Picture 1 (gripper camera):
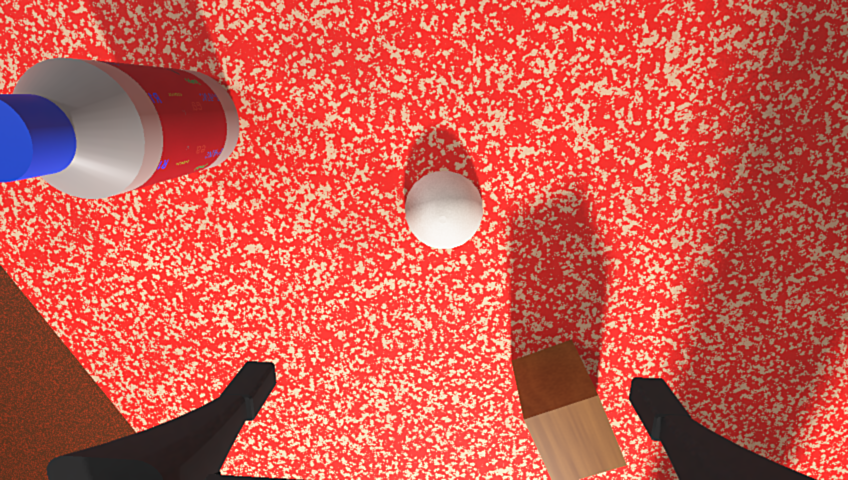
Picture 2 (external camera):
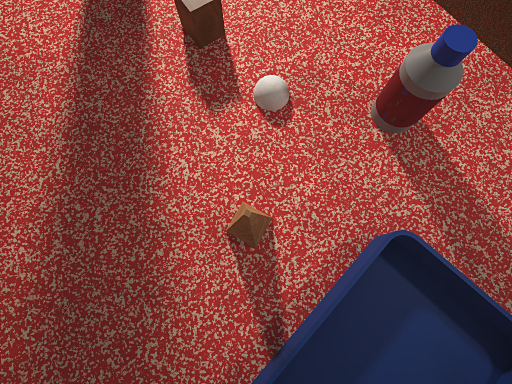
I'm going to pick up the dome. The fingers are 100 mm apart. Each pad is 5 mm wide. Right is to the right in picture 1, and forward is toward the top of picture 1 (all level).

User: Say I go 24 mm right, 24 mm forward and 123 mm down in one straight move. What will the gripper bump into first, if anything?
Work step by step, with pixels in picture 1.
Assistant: Path of the gripper's tip: [448, 380] to [498, 203]
Height above the table: 147 mm to 24 mm
Nothing is in the way.
Answer: Nothing
